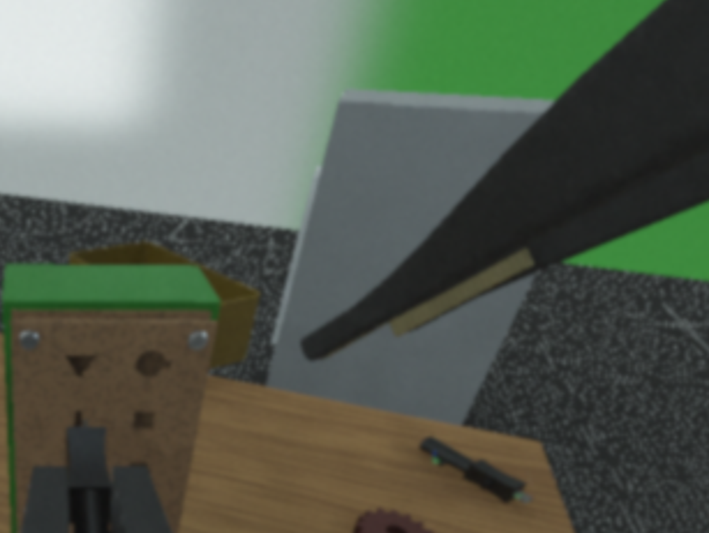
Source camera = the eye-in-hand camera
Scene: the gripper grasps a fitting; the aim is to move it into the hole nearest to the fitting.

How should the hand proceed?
Swing the fitting's rear end 2° right, pivoting on its tip. Shift the fitting 2 mm left and 5 mm away from the camera. Then slide it straight in.
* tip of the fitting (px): x=84, y=430
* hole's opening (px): x=78, y=421
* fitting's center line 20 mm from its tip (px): x=87, y=467
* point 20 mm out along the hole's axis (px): x=81, y=455
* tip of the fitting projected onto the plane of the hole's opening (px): x=82, y=408
